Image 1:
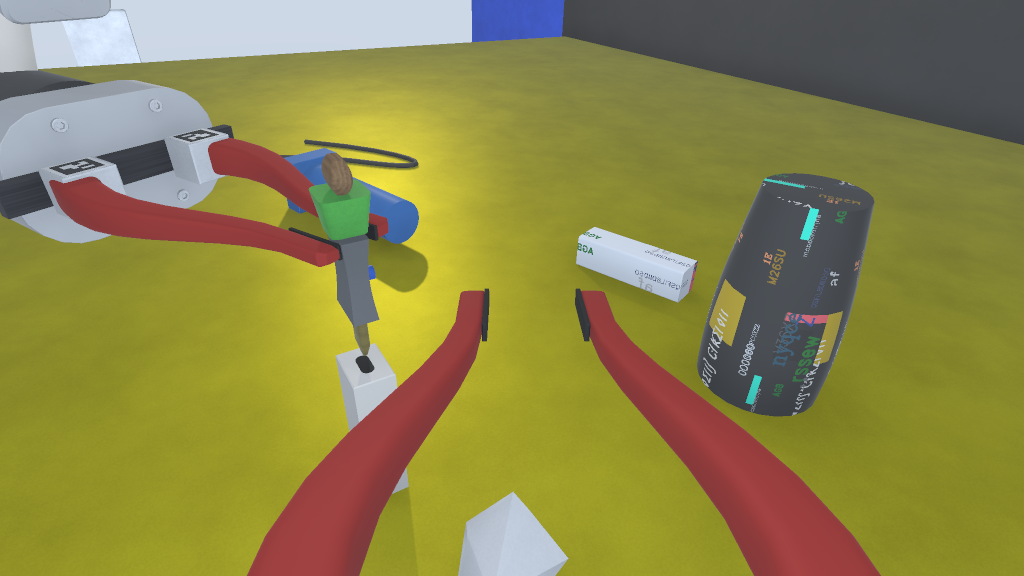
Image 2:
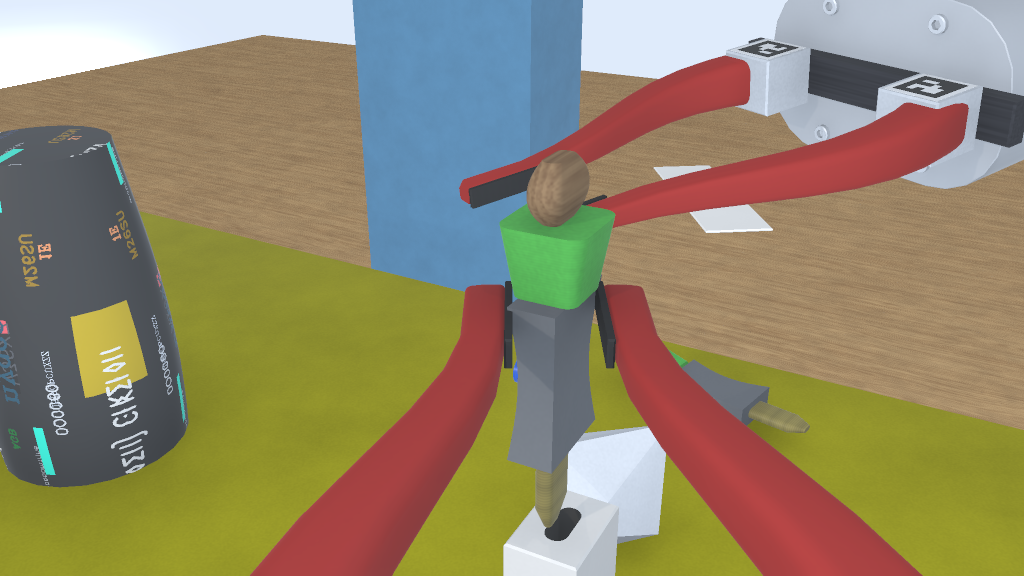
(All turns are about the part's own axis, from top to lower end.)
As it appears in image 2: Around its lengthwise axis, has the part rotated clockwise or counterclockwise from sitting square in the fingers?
clockwise
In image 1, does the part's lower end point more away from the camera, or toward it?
away
